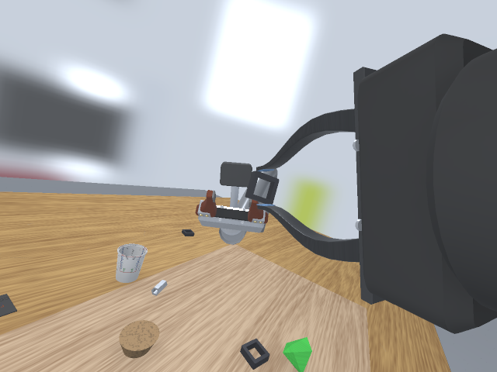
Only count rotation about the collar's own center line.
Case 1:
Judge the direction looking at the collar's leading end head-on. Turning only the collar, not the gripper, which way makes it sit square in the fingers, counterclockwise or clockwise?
clockwise
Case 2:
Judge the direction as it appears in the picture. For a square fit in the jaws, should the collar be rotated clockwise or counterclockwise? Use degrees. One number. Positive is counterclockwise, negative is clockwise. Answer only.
19
